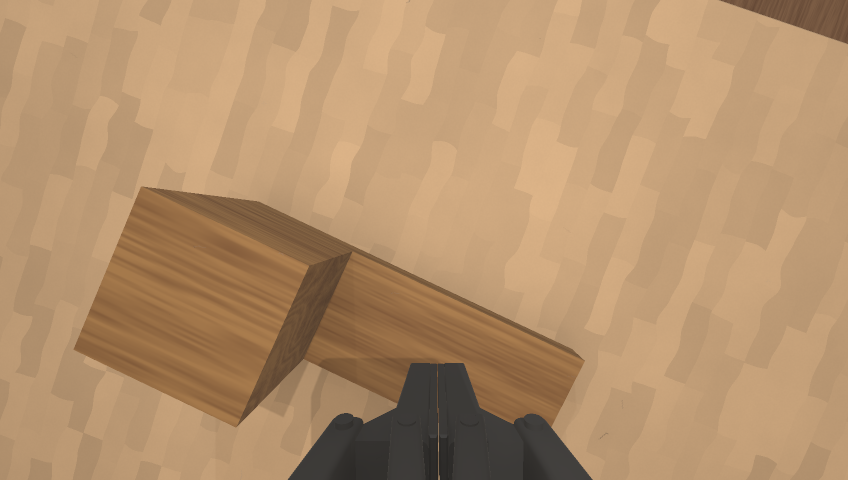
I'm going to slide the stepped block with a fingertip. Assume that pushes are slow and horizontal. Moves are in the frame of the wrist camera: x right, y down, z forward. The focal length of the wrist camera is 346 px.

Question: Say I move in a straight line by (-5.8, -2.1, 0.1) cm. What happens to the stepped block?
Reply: It slides along with almost no turn.
